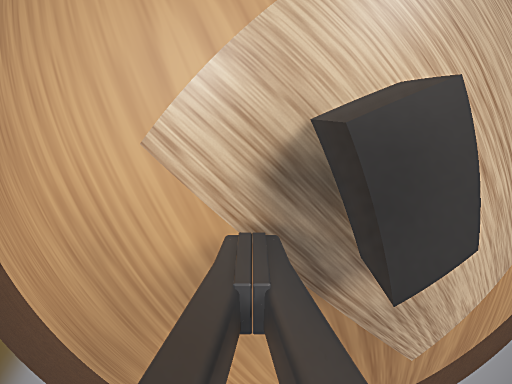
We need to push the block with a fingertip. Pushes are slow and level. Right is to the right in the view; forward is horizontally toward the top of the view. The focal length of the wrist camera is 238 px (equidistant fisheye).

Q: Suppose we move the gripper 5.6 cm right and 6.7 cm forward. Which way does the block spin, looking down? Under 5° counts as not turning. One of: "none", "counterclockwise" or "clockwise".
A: clockwise
